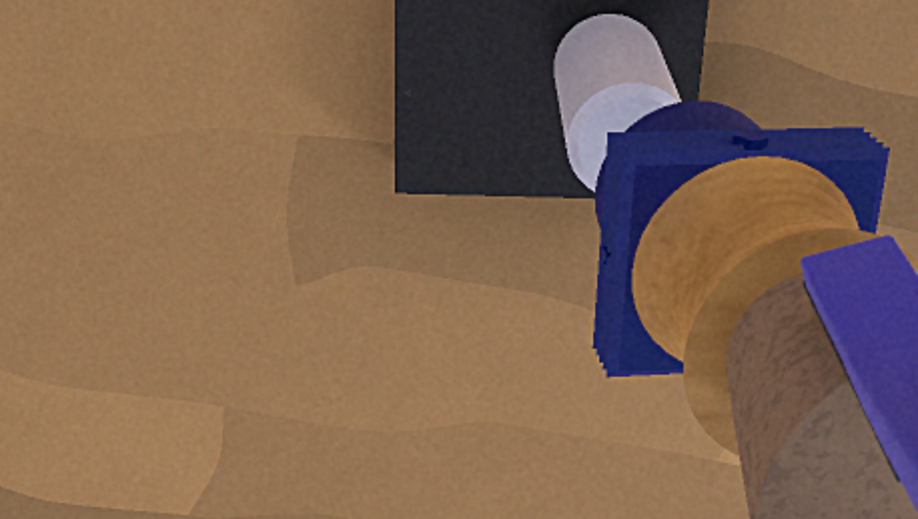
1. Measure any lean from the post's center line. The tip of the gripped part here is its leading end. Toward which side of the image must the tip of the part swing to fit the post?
Right

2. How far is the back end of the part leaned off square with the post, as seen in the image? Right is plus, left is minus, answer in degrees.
8°

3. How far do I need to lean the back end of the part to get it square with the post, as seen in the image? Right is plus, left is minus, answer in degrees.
-8°

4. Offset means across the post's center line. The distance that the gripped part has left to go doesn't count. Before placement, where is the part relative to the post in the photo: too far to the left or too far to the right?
It's too far to the right.

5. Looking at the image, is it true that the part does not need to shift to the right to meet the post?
Yes
